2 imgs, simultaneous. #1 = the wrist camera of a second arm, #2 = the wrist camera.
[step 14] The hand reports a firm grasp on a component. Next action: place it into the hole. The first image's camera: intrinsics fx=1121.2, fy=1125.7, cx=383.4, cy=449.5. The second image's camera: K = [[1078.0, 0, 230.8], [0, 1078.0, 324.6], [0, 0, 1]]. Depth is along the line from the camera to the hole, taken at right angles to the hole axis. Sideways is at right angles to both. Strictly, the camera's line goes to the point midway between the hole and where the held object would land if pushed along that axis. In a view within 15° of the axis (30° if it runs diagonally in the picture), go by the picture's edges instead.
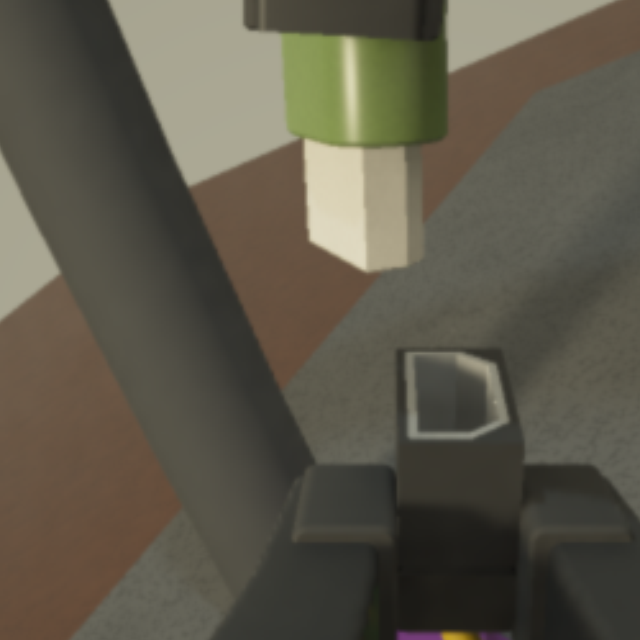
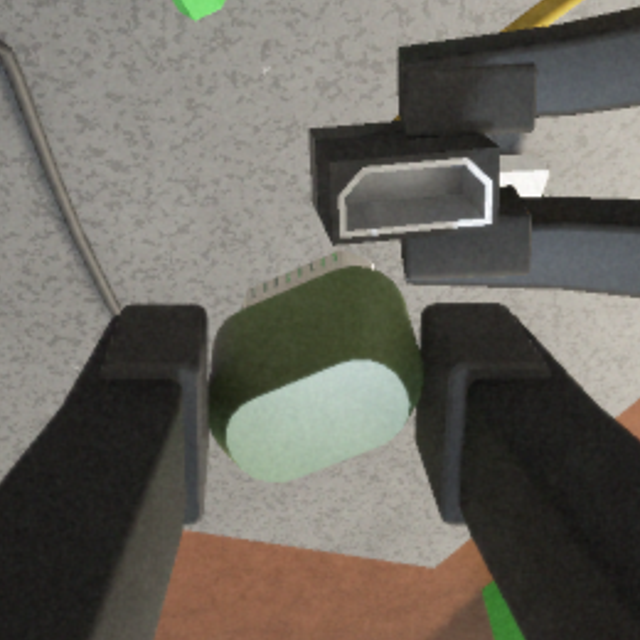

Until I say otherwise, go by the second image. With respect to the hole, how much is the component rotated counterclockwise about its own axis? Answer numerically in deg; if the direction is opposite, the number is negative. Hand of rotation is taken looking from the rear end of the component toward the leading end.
21
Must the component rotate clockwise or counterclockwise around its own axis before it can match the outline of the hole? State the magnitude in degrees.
clockwise, 21 degrees
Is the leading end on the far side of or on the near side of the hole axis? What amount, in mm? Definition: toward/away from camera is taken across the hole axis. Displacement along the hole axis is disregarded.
far side, 0.7 mm
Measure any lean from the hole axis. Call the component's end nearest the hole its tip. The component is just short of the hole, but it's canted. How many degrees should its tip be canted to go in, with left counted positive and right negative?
+6°
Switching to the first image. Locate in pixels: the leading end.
(368, 252)
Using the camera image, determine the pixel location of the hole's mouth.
(454, 391)
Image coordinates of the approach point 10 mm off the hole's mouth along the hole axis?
(457, 304)
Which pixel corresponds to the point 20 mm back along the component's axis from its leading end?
(362, 76)
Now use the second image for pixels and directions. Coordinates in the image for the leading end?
(305, 293)
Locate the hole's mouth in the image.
(415, 197)
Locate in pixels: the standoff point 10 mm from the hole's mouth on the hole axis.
(431, 216)
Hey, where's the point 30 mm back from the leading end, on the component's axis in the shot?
(314, 394)
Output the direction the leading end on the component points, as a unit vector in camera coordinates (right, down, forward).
[0.03, -0.42, 0.91]
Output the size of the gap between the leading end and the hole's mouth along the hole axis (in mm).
10.0 mm
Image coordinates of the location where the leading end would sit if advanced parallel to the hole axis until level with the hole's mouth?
(296, 269)
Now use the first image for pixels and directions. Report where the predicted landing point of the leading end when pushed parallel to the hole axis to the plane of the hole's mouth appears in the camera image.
(369, 331)
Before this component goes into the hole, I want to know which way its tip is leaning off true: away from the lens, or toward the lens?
Toward the lens
